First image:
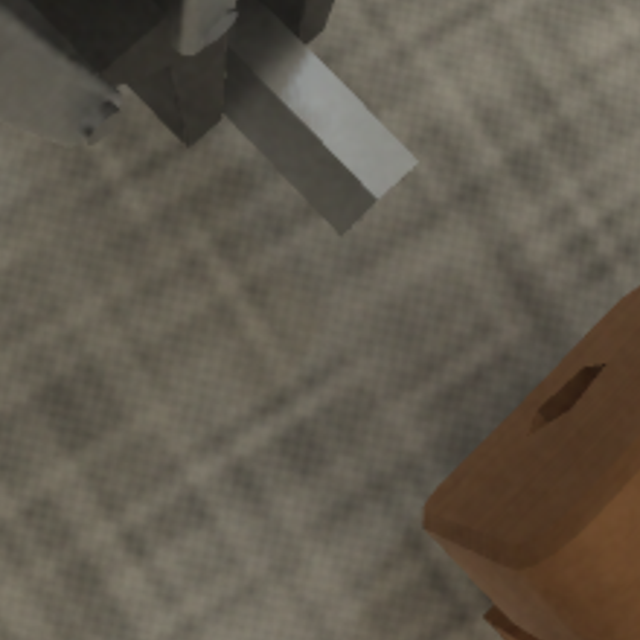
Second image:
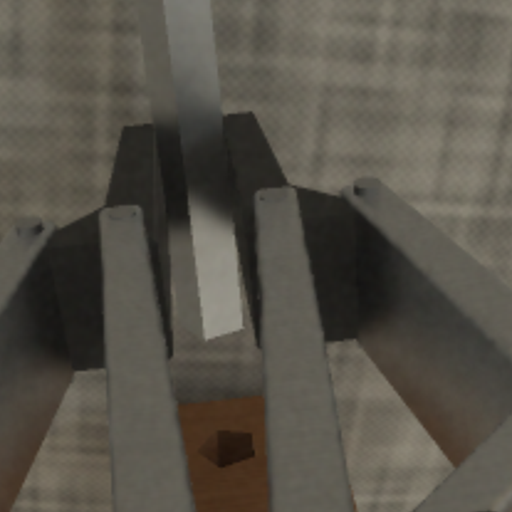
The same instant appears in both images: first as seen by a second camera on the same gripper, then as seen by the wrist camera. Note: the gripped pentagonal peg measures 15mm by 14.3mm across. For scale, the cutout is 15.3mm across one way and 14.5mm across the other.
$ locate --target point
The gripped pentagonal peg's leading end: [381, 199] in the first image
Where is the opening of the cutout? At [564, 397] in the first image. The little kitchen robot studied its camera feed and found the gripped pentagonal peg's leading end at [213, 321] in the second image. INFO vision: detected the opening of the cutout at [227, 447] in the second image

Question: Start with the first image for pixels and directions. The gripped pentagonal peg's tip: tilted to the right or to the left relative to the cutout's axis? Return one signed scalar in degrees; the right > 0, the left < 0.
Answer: 0
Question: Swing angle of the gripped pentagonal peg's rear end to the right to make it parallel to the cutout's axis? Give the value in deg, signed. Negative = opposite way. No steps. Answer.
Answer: 0
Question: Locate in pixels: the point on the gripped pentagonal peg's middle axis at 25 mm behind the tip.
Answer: [259, 74]
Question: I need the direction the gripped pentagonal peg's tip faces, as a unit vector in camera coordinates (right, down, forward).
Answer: [0.68, 0.73, -0.11]
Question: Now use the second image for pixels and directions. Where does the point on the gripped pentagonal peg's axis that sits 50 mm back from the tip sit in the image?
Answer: [189, 115]
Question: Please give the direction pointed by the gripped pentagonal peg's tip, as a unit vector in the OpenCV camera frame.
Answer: [0.12, 0.90, 0.42]
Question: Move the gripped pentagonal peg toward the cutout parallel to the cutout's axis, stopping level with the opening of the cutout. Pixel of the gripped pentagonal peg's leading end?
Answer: [227, 447]
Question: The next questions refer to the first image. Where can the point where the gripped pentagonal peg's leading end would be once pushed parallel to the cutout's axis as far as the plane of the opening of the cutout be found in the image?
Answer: [564, 397]
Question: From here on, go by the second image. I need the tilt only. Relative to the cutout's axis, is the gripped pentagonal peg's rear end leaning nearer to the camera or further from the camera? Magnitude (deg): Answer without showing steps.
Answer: 0°
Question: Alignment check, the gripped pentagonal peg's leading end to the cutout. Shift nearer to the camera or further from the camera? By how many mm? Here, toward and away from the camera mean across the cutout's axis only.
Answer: 0.0 mm
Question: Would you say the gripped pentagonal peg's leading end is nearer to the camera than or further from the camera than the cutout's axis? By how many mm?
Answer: 0.0 mm
